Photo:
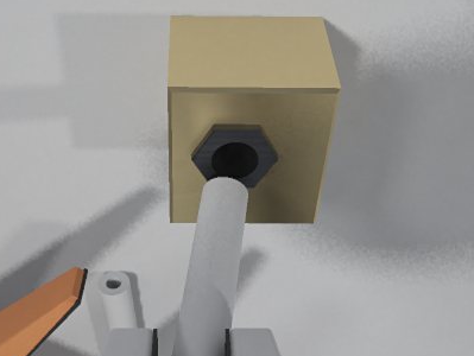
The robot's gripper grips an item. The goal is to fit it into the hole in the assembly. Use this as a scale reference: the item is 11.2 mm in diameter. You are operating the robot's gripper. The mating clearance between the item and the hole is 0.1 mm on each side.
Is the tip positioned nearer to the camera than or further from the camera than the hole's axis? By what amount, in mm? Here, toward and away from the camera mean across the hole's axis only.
Further, 7 mm
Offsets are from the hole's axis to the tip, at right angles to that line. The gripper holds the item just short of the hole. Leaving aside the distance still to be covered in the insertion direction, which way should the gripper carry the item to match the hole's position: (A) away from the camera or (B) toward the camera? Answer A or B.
B
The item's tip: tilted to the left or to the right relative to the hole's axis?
Right
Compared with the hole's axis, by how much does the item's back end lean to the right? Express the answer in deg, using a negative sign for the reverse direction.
-8.6
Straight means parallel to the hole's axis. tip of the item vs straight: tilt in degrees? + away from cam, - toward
-4.0°
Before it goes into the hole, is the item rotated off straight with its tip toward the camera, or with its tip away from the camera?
It's rotated with its tip toward the camera.
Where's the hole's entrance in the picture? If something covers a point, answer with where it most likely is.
(234,160)
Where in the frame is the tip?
(225,193)
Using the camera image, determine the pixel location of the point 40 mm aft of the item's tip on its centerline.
(203,332)
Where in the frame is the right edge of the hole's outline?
(258,159)
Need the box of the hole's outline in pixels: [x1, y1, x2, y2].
[211, 142, 258, 178]
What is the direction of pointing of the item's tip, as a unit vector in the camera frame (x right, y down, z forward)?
[0.14, -0.75, 0.64]
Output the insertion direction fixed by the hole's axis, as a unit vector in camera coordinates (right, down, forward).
[0.00, -0.70, 0.71]
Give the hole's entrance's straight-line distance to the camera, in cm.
17.3 cm
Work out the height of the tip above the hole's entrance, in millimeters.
4 mm
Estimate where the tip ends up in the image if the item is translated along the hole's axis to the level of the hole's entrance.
(224,182)
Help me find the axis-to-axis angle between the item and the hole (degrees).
9.5 degrees
